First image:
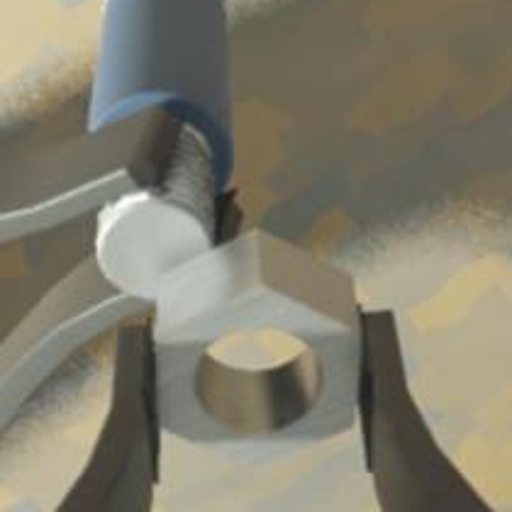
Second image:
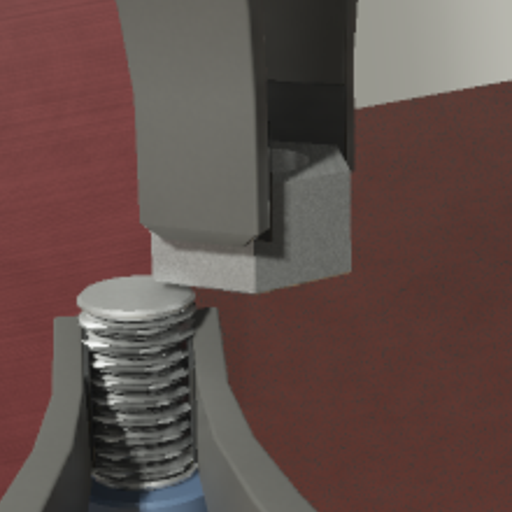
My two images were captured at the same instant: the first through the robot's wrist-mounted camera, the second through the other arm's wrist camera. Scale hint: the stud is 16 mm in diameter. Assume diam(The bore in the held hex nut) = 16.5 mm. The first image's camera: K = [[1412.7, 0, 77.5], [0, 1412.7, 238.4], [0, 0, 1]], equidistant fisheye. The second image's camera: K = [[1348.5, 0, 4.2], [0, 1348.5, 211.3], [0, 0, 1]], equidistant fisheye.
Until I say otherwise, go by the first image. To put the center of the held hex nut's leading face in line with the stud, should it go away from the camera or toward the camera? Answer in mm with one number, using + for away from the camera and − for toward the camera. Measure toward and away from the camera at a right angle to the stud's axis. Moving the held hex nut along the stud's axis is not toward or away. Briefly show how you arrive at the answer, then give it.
The first image: leading end at [254, 321], stud at [155, 253]
The second image: leading end at [249, 260], stud at [136, 292]
Let g be the gap along the axis, d the offset away from the first image's camera, and s the offset to the right in the first image
s ≈ 13.2 mm
In the first image it looks 8.5 mm out along the axis: 0.54 g + 0.84 d - 0.06 s = 8.5
In the second image it looks 3.5 mm out along the axis: 0.95 g - 0.17 d + 0.27 s = 3.5
Solving: g = 1.7 mm, d = 10.0 mm
=> -10.0
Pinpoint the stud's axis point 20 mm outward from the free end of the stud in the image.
[150, 342]
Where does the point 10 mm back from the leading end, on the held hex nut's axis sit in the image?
[257, 365]
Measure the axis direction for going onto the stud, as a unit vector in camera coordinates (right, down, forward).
[0.07, -0.53, 0.84]
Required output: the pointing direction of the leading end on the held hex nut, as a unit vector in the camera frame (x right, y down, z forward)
[0.07, -0.52, 0.85]
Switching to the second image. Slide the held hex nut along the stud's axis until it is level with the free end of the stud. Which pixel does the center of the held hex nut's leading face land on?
[249, 273]
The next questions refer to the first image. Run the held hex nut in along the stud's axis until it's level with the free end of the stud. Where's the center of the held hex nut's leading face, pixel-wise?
[254, 313]
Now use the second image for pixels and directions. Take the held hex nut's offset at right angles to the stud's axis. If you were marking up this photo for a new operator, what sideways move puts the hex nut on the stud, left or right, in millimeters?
Left, 15.2 mm
